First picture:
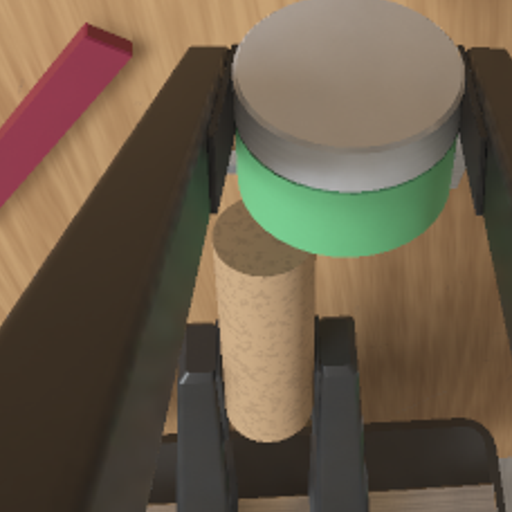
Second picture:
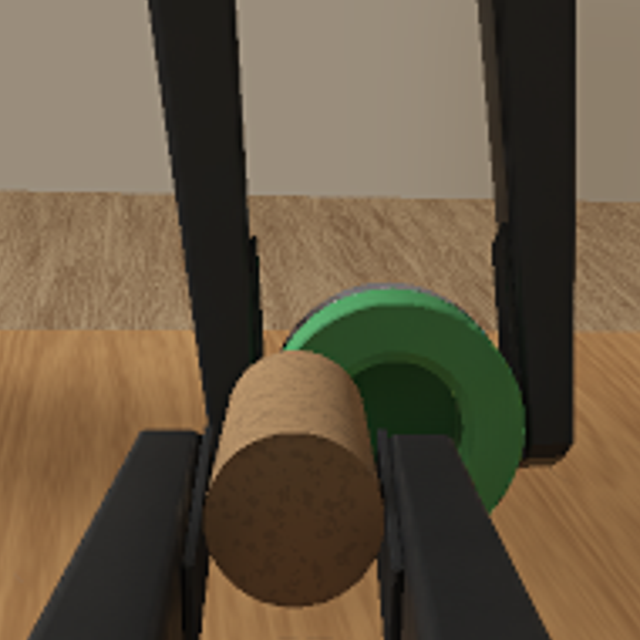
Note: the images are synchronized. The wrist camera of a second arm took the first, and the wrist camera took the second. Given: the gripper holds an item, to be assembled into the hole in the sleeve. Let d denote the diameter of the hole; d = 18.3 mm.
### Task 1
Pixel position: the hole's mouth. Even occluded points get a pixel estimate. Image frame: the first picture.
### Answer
[344, 173]
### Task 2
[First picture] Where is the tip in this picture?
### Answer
[264, 234]
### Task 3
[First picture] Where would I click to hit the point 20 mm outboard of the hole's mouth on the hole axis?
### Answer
[341, 249]
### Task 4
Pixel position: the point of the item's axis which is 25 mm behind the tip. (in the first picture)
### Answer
[267, 321]
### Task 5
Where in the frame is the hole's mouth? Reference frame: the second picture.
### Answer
[395, 431]
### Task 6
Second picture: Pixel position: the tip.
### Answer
[295, 418]
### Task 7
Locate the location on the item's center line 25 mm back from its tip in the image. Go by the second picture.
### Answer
[295, 459]
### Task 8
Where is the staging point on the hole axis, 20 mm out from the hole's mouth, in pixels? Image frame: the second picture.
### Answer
[404, 462]
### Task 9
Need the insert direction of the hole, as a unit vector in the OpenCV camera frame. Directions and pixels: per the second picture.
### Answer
[-0.02, -0.23, 0.97]
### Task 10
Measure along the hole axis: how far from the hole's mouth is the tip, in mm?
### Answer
10.6 mm
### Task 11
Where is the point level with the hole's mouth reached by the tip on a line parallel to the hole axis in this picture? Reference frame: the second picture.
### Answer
[296, 403]
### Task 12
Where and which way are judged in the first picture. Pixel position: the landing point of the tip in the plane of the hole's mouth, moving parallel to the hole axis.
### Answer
[263, 192]
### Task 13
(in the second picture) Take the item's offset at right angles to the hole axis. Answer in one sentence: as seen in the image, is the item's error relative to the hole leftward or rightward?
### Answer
Its error is leftward.
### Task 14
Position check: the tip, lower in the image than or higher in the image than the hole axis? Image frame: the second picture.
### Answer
Higher
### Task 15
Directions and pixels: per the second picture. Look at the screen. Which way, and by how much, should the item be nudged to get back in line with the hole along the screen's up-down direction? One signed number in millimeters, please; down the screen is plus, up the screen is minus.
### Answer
+3.8 mm
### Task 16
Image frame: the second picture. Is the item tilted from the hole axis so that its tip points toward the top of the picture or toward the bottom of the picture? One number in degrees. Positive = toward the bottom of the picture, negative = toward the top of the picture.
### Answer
0.0
